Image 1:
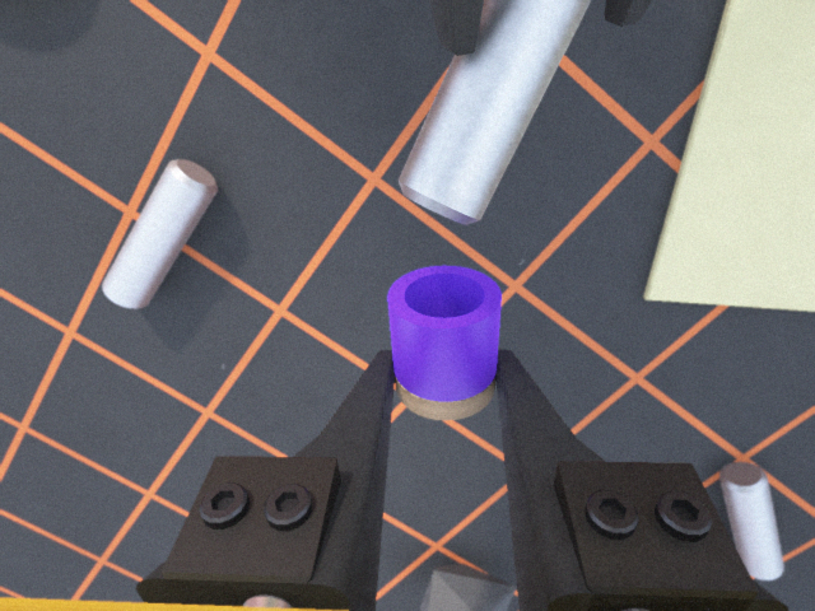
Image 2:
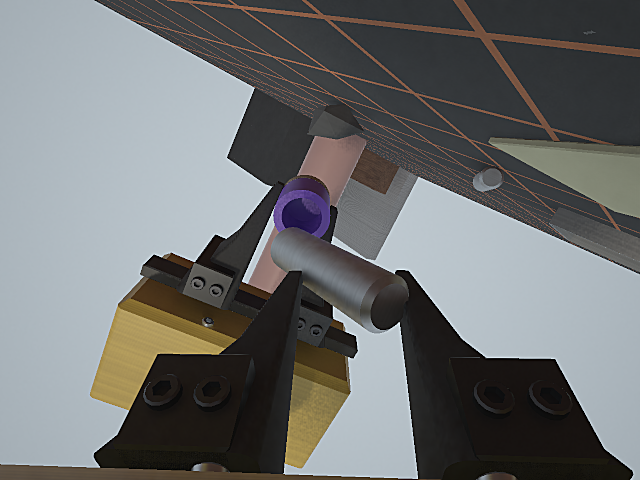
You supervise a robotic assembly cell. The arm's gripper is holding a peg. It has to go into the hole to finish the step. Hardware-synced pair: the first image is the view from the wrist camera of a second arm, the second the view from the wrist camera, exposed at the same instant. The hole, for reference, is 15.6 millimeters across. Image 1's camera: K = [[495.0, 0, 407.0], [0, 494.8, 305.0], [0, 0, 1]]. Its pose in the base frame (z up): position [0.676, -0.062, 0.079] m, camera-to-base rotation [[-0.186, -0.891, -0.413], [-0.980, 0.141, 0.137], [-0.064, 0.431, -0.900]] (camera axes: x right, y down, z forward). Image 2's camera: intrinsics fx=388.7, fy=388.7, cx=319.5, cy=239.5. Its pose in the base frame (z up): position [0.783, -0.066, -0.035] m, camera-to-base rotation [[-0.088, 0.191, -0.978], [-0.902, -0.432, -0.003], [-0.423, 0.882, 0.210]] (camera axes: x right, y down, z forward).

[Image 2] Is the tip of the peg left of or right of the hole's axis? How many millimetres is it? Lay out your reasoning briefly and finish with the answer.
Tip at (288, 247), hole at (301, 217)
Gap along the axis ≈ 19.8 mm
Pushed straight in, it lands at (293, 226)
Its miss has a component of 6.2 px left
Scale that way ≈ 2.6 px/mm
Offset = 6.2 / 2.6 = 2.4 mm
=> left, 2.4 mm
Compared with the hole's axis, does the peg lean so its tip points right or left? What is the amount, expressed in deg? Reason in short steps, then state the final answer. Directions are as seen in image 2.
Tip at (288, 247)
50 mm back along its center line: (384, 303)
If it were straight, that would be at (266, 339)
The difference has a component of 109.6 px right
At about 4.35 px/mm, that's 109.6 / 4.35 = 25.2 mm
Its tail end leans asin(25.2 / 50) = 30° that way, so its tip points left
=> left, 30°
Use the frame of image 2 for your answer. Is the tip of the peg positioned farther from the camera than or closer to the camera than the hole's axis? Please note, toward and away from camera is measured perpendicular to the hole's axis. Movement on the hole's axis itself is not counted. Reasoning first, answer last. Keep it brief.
Image 2: tip at (288, 247), hole at (301, 217)
Image 1: tip at (434, 209), hole at (444, 294)
Let g be the gap along the axis, d the offset away from image 2's camera, and s the offset to the right in image 2
s ≈ -2.4 mm
In image 2 it looks 10.8 mm out along the axis: 0.34 g + 0.94 d + 0.02 s = 10.8
In image 1 it looks 13.9 mm out along the axis: 0.83 g - 0.54 d + 0.12 s = 13.9
Solving: g = 19.9 mm, d = 4.3 mm
=> farther
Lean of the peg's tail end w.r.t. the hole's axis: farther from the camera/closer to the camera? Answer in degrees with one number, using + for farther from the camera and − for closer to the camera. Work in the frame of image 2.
-14
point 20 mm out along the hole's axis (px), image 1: (443, 196)
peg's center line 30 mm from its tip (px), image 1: (523, 23)
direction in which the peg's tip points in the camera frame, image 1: [-0.42, 0.87, 0.26]
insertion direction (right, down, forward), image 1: [0.05, 0.82, 0.57]
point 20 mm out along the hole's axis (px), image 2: (297, 237)
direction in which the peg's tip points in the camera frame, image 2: [-0.52, -0.25, 0.82]
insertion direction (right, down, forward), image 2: [0.02, -0.39, 0.92]
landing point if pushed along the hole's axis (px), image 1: (436, 308)
